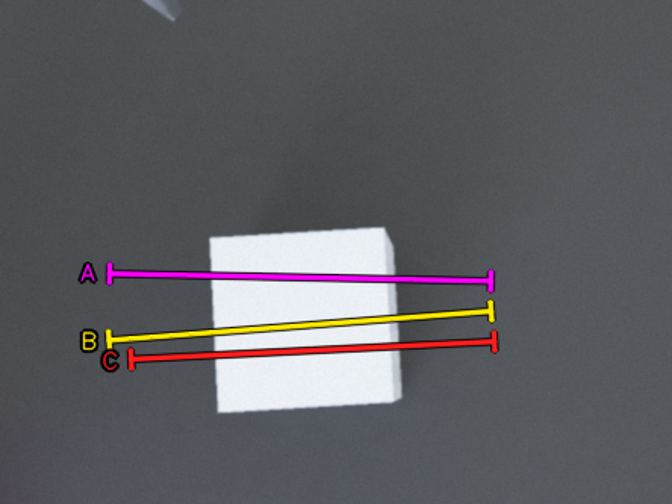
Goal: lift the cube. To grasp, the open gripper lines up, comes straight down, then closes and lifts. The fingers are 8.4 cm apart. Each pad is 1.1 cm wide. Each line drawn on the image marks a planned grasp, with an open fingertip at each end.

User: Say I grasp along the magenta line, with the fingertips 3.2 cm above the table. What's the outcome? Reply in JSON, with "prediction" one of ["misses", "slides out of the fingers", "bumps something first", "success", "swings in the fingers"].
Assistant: {"prediction": "success"}
